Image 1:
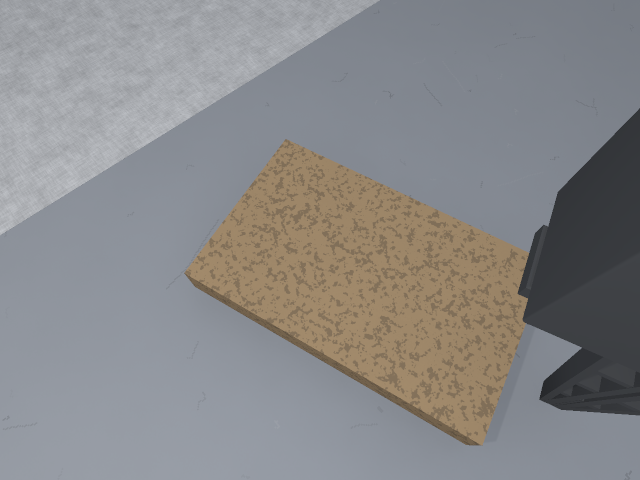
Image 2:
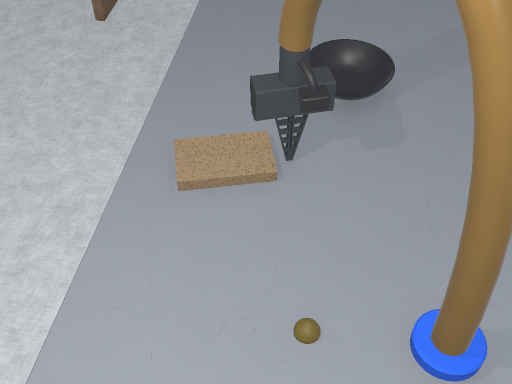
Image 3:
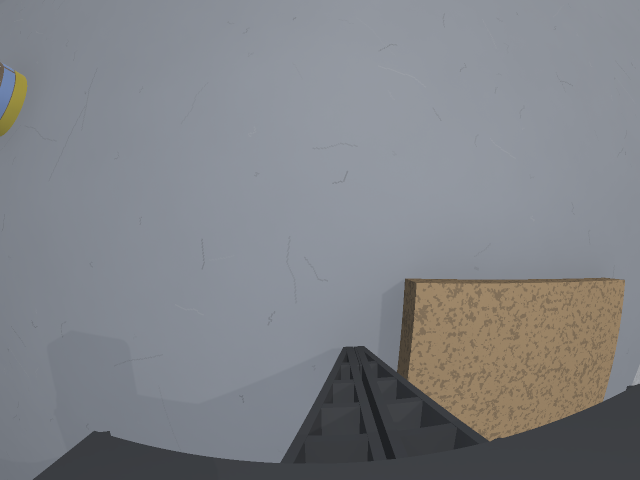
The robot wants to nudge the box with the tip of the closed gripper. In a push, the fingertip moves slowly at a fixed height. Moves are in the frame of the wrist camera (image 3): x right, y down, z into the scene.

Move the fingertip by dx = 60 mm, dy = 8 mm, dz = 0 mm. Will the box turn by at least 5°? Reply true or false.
false

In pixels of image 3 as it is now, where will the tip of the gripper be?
(464, 362)

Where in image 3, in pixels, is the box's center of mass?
(526, 362)
